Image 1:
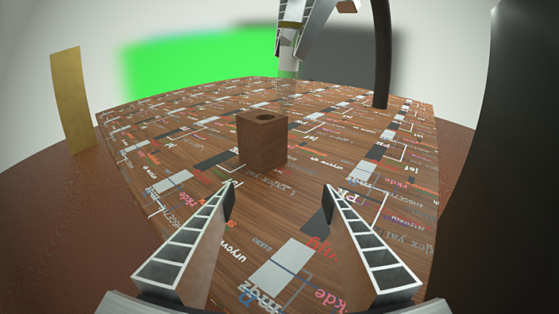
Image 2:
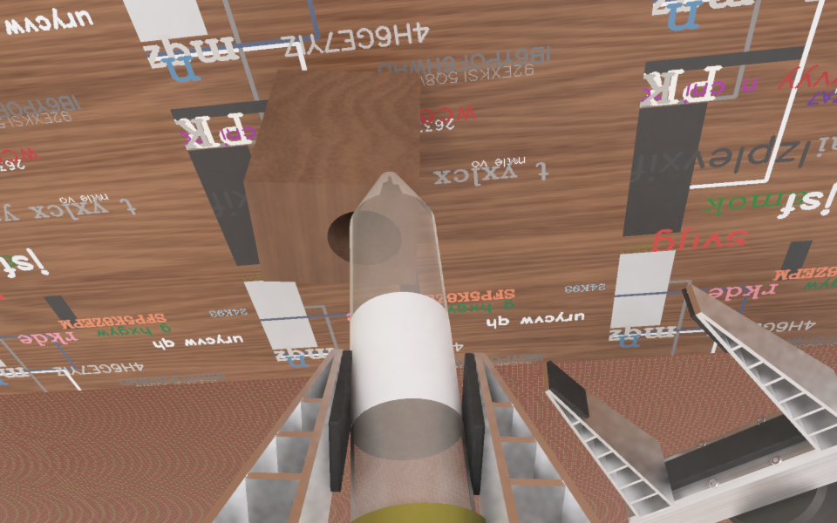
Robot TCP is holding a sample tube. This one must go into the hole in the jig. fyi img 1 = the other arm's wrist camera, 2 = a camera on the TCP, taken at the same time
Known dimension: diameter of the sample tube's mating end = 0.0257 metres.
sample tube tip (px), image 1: (284, 114)
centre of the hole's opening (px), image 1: (265, 117)
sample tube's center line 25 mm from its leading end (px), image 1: (285, 97)
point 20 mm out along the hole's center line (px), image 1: (265, 102)
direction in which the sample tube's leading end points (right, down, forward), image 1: [-0.07, 0.86, 0.51]
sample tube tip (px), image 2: (389, 179)
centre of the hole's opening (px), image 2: (364, 239)
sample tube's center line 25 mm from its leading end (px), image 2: (393, 230)
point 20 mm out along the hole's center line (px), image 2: (360, 280)
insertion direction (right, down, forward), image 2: [0.02, -0.71, 0.71]
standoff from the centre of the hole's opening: 0.4 mm
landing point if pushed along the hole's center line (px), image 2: (389, 178)
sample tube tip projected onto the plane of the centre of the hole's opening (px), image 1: (284, 114)
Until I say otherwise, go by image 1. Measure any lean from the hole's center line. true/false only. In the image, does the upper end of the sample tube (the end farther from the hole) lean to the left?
false
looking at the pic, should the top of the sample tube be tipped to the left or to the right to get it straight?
left
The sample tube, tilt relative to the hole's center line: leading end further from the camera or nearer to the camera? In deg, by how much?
further, 3°
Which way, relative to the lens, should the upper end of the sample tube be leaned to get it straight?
Away from the lens
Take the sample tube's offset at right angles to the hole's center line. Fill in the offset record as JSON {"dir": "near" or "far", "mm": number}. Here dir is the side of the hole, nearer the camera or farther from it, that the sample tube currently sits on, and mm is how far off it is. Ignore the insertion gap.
{"dir": "far", "mm": 11.6}
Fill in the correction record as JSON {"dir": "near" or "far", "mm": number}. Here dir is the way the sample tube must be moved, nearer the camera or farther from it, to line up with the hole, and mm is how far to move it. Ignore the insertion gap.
{"dir": "near", "mm": 11.6}
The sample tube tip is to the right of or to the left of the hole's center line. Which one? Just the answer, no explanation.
right
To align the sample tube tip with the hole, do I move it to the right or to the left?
left
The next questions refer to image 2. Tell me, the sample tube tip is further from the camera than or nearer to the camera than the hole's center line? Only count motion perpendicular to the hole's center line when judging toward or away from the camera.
nearer
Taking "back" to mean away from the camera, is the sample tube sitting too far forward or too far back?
too far forward
